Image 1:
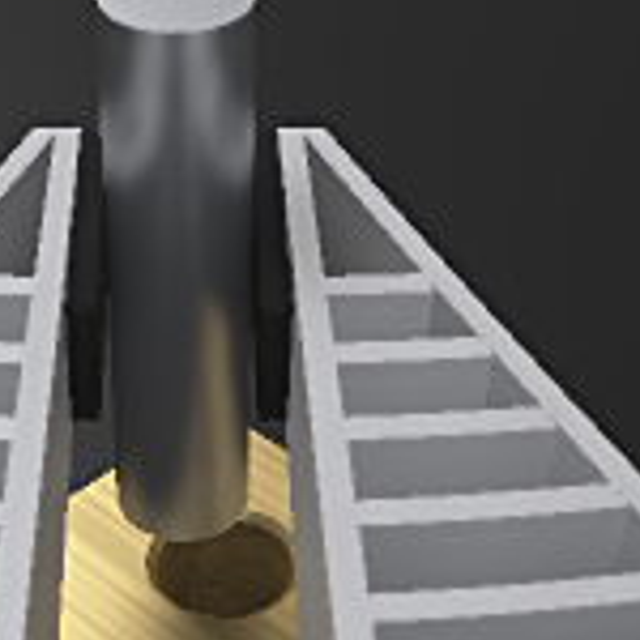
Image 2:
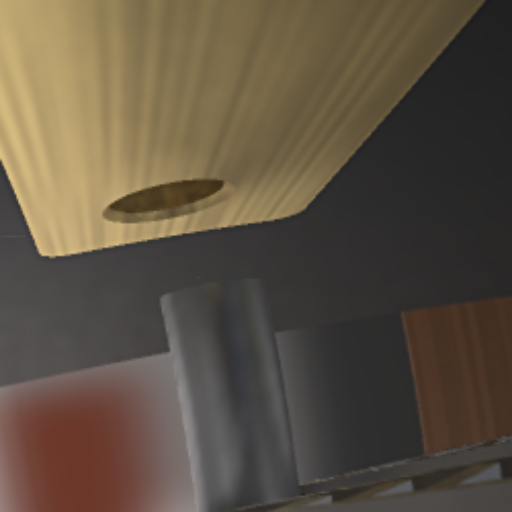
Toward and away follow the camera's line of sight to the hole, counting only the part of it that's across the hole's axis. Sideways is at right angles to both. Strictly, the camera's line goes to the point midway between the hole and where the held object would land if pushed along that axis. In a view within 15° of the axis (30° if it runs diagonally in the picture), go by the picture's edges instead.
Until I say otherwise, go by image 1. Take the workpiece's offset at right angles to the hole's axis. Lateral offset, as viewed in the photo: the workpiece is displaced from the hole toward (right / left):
Left
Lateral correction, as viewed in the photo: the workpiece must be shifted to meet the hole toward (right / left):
Right
